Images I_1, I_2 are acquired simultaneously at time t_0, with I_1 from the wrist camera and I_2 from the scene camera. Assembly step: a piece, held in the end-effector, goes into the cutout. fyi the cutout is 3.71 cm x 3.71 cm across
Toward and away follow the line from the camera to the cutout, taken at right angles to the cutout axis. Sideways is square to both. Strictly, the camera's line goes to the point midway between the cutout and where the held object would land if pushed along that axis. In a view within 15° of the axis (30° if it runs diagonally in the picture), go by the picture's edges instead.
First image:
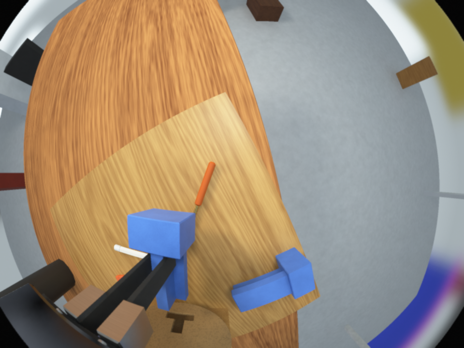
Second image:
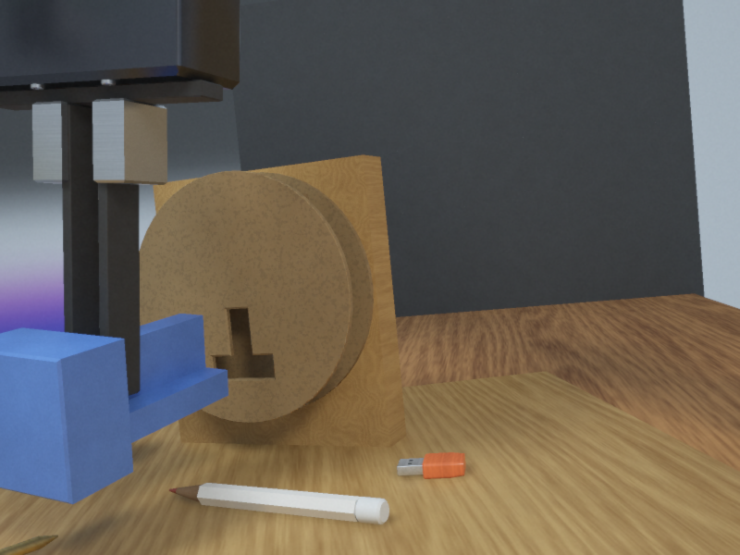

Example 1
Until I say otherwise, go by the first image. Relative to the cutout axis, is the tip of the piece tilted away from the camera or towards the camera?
towards
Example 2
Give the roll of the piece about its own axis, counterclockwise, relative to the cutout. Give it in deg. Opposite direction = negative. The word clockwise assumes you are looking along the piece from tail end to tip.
-7
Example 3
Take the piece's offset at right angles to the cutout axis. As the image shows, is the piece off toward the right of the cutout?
No
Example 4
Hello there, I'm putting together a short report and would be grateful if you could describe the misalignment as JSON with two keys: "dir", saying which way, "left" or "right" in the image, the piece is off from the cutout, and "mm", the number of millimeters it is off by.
{"dir": "left", "mm": 5.9}
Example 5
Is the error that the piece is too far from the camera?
No
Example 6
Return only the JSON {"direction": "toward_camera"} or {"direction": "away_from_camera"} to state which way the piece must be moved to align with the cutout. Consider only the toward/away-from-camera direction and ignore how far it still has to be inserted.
{"direction": "away_from_camera"}
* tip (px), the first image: (169, 301)
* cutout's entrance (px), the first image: (178, 322)
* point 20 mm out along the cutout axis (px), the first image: (176, 313)
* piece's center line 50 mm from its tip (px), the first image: (165, 265)
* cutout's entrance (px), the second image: (239, 344)
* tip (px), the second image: (195, 352)
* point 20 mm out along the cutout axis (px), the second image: (217, 350)
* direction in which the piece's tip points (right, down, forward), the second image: [0.42, -0.15, 0.89]
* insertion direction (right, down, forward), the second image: [0.40, -0.09, 0.91]
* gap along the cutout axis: 45.2 mm
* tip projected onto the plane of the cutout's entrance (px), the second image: (247, 337)
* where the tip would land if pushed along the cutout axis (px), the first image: (174, 323)
